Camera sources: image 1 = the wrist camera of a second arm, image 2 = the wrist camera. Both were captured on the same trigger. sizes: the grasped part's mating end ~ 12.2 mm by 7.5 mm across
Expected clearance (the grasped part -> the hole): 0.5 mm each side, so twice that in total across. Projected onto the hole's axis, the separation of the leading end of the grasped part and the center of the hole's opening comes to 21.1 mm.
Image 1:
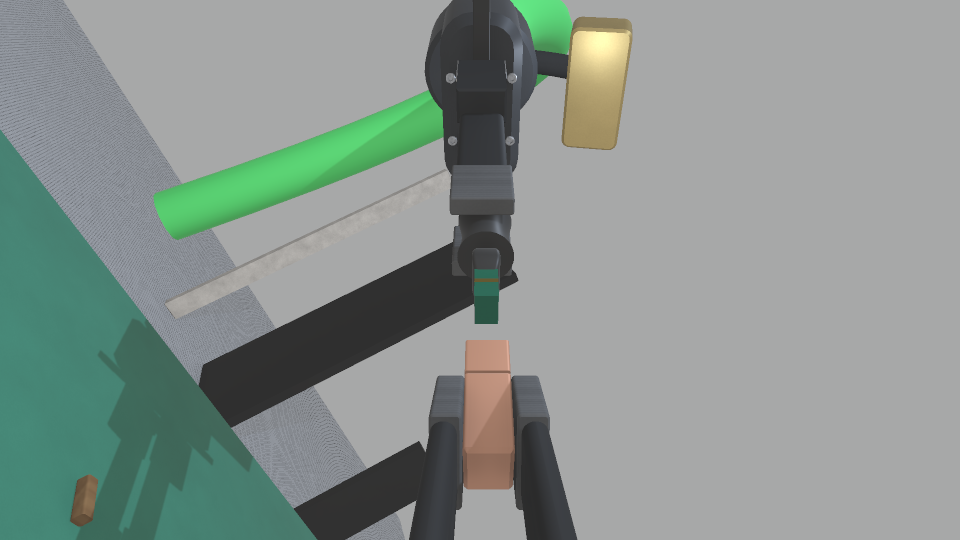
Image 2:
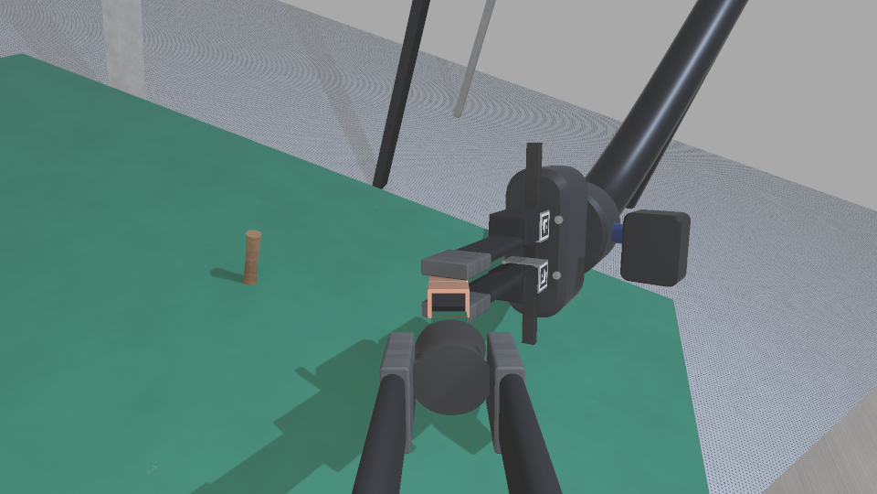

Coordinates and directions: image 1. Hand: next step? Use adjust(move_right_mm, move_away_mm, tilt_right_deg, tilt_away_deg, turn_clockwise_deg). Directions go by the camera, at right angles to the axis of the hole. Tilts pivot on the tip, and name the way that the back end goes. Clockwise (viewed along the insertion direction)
adjust(0.0, 0.0, 0, 0, 0)
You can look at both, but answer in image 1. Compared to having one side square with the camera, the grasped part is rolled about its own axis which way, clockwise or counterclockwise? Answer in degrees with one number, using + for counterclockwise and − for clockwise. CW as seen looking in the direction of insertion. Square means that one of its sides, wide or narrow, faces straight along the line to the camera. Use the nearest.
1
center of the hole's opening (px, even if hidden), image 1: (487, 360)
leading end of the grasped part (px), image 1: (486, 310)
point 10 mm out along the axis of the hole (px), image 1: (486, 335)
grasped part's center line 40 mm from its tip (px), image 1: (485, 236)
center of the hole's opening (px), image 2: (448, 303)
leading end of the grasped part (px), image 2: (449, 321)
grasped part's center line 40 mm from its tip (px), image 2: (451, 367)
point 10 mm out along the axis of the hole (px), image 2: (448, 311)
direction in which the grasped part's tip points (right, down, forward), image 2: [0.01, -0.19, 0.98]
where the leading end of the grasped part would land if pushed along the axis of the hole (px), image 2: (448, 303)
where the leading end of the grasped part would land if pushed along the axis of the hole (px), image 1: (487, 360)
